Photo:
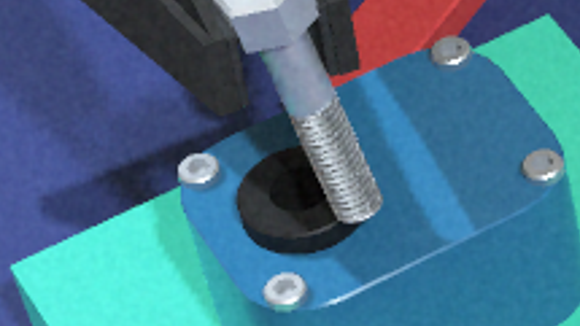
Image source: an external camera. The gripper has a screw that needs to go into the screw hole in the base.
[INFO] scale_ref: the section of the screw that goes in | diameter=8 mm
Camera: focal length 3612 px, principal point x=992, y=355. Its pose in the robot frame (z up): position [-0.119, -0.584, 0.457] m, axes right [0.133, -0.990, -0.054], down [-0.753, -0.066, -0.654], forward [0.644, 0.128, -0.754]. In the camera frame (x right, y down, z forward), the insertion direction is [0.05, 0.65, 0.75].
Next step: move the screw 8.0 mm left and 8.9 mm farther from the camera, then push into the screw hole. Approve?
No. Tilt the screw's top 7° right and 8° closer to the camera, pivoting on its bottom. Then make that move, and slide it straight in.

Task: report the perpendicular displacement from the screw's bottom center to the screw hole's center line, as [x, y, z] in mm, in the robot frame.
[4.6, 11.0, 0.0]

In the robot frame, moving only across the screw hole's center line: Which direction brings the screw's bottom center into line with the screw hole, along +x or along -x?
+x

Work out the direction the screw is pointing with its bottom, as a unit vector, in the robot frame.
[-0.07, -0.17, -0.98]
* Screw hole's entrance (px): x=300, y=189
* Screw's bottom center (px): x=359, y=207
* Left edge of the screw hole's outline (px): x=269, y=197
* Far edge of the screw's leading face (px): x=355, y=192
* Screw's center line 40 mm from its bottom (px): x=267, y=6
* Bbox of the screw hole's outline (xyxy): [269, 166, 330, 211]
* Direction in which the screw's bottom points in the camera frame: [0.22, 0.70, 0.68]
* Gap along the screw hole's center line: 1.8 mm
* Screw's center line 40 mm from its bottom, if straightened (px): x=308, y=18
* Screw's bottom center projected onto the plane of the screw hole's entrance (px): x=361, y=214
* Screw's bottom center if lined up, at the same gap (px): x=297, y=181
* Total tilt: 11°
